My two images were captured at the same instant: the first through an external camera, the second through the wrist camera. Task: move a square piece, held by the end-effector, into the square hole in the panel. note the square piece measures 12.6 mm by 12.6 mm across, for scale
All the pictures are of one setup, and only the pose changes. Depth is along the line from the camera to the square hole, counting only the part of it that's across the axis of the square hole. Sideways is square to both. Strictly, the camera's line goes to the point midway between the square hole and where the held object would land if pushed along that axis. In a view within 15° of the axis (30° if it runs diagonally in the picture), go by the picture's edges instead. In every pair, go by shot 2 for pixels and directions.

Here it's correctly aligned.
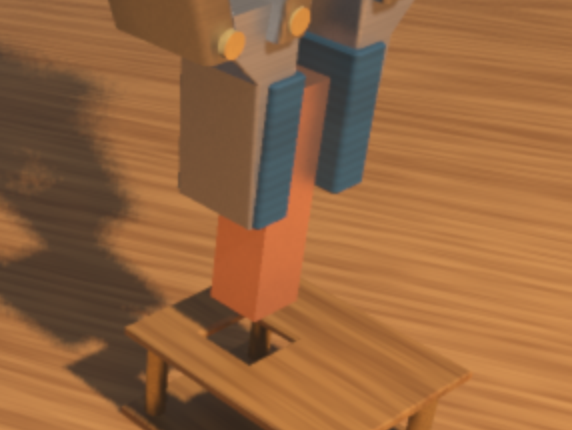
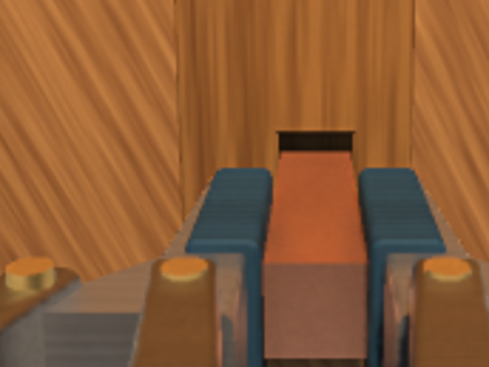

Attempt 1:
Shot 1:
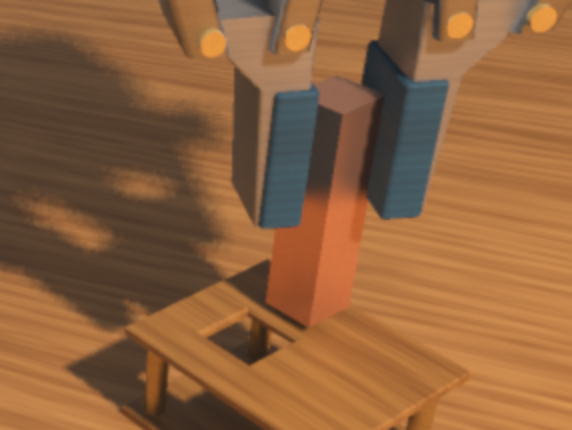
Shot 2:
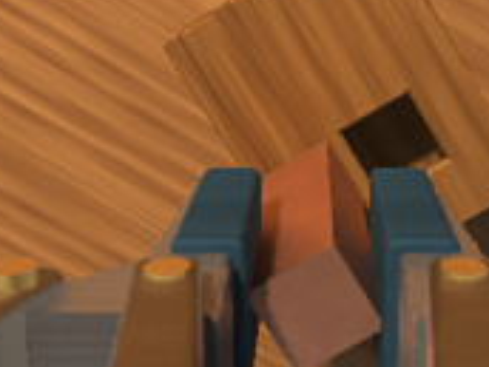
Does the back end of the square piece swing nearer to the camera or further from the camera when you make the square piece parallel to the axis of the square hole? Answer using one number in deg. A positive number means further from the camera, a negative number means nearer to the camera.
0
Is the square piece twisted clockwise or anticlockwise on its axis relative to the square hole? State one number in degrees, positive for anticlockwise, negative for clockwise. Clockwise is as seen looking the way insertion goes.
0
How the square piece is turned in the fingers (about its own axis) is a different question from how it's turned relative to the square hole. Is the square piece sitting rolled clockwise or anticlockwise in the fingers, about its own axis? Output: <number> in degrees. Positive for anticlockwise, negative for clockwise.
31

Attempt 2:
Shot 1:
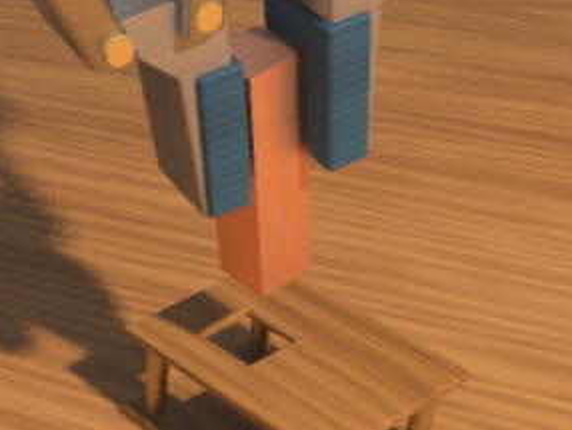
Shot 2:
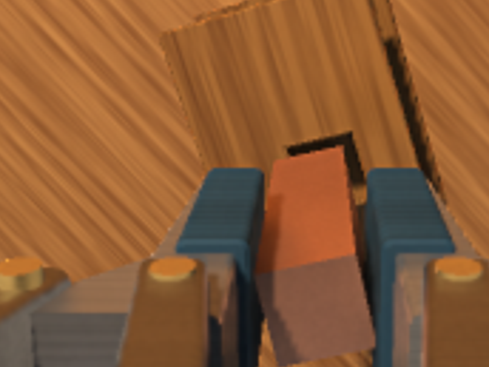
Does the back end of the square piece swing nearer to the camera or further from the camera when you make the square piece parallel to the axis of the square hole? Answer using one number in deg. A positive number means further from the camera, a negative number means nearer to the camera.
8
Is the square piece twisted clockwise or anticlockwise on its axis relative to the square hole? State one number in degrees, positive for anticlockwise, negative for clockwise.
-4
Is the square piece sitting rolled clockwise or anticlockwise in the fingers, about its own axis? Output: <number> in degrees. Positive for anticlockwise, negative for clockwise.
13

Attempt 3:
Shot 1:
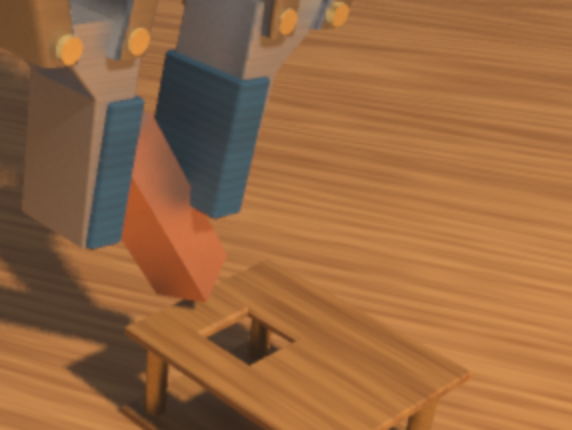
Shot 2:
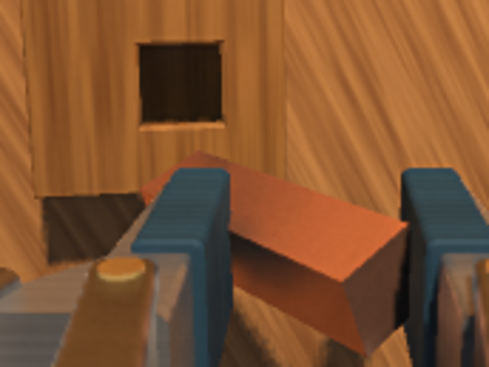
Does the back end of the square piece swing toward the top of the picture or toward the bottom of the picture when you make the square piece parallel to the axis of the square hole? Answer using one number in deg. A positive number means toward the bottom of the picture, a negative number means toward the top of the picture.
0
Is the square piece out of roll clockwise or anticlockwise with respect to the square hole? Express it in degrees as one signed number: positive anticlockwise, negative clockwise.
21
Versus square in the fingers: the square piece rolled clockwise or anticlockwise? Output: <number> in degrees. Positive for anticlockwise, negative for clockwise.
22

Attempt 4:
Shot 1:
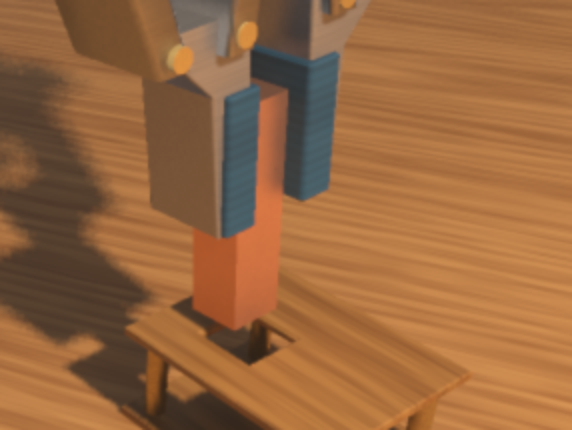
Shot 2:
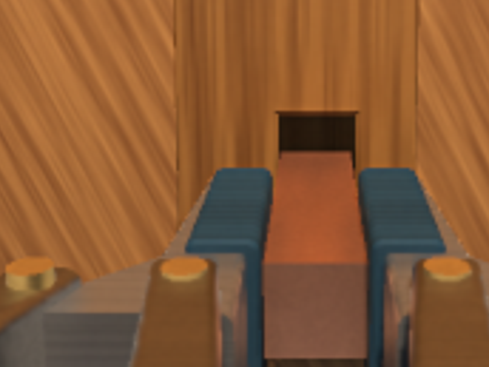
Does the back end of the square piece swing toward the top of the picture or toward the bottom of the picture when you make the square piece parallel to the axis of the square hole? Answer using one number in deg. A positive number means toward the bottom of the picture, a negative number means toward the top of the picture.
-4
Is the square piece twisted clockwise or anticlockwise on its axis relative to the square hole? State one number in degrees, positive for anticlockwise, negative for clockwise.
0
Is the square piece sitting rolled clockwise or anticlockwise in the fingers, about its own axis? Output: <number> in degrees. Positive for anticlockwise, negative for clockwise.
0
